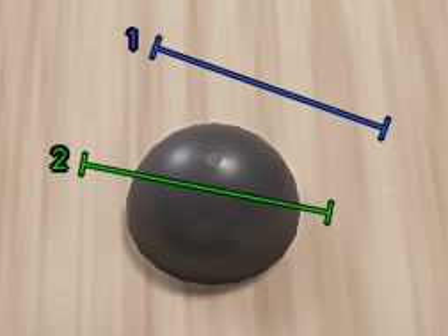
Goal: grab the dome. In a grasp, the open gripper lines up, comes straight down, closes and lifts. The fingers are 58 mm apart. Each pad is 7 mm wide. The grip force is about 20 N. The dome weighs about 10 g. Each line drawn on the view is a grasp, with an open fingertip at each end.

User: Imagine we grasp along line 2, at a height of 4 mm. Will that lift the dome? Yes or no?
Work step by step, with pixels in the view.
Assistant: Open fingertips: (83, 164) and (329, 212)
Way in: clear.
The fingers overlap it by 16 mm from their tips.
Width at the pads: 38 mm
Once gripped, the pads press on it about 15° from head-on.
Weight: about 10 g
Center of mass: (213, 191), 3 mm horizontally from the middle of where it's gripped
The pads can hold that.
Answer: Yes
